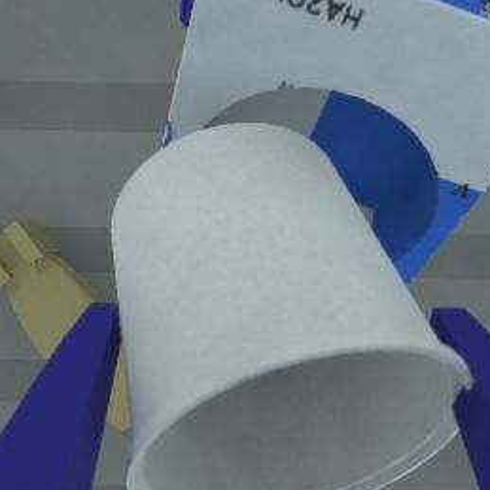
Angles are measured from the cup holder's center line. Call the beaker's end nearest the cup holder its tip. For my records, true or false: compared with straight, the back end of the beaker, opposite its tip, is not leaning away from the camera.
True
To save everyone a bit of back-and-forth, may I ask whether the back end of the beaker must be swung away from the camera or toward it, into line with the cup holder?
Away
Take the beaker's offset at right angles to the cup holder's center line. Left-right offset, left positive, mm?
14.2 mm
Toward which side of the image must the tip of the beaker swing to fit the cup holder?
Right
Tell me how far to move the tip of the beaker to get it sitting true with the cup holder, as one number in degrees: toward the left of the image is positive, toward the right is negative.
-24°
